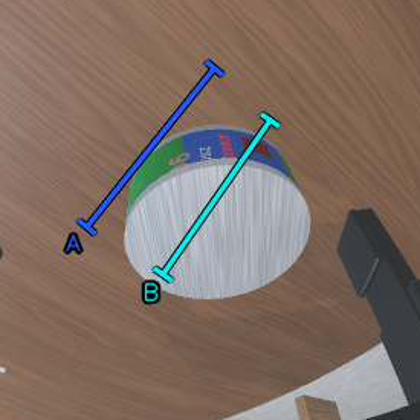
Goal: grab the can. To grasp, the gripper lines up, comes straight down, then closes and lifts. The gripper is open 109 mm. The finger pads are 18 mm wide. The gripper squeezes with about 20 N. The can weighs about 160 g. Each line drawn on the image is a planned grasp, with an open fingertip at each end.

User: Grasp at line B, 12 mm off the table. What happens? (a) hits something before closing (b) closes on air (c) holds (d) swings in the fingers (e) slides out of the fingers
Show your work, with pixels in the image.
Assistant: Open fingertips: (162, 274) and (270, 120)
Way in: clear.
The fingers overlap it by 23 mm from their tips.
Width at the pads: 84 mm
Once gripped, the pads press on it head-on.
Weight: about 160 g
Center of mass: (215, 218), 3 mm horizontally from the middle of where it's gripped
The pads can hold that.
Answer: c
